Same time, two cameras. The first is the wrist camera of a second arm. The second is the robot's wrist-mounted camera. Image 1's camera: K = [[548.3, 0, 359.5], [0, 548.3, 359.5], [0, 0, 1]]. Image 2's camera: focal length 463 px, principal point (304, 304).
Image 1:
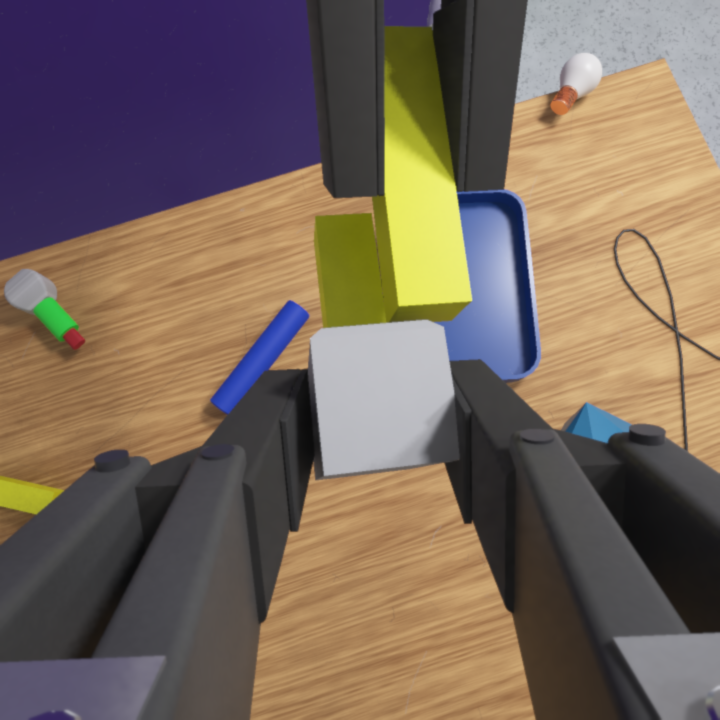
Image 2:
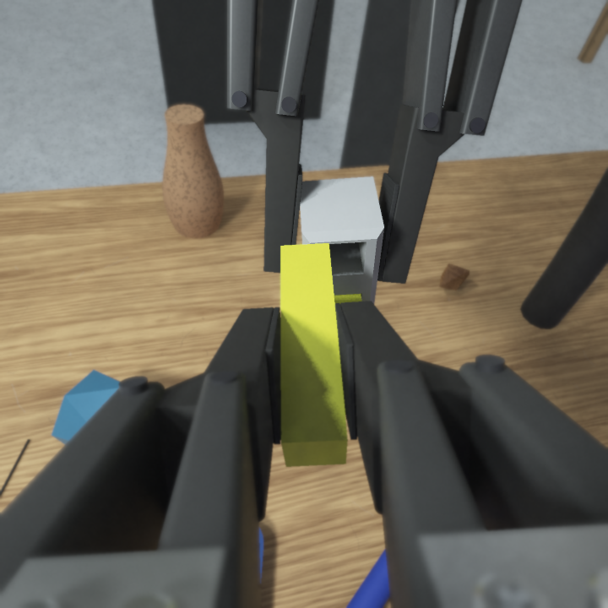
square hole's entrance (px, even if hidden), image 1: (371, 336)
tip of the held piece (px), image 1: (427, 313)
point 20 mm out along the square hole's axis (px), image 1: (360, 251)
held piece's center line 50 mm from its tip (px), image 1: (400, 107)
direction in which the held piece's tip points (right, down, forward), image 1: [0.10, 0.98, -0.19]
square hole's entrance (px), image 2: (341, 260)
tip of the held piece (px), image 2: (305, 261)
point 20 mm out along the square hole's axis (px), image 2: (347, 307)
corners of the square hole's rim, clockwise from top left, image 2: (317, 244), (366, 241), (363, 273), (318, 276)
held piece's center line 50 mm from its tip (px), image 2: (312, 398)
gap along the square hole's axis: 2.9 mm
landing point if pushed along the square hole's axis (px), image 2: (305, 254)
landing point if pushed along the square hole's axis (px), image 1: (429, 326)
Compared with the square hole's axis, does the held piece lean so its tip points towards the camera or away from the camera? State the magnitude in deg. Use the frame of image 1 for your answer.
away, 2 deg
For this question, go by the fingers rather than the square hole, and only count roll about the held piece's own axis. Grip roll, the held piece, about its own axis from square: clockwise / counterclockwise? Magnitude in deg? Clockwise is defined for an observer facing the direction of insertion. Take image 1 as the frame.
0 deg
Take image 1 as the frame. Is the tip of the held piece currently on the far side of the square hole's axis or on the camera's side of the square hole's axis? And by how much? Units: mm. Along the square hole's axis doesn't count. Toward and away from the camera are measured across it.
camera's side, 0.9 mm
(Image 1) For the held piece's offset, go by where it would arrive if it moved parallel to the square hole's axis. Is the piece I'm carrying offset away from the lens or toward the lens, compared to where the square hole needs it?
It's offset toward the lens.
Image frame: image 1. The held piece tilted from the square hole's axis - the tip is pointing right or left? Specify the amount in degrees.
left, 1 deg
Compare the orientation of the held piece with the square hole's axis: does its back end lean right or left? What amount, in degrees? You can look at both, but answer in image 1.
right, 1 deg
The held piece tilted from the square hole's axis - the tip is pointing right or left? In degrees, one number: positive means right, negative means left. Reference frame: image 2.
1
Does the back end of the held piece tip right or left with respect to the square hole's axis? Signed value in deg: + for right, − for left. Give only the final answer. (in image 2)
-1
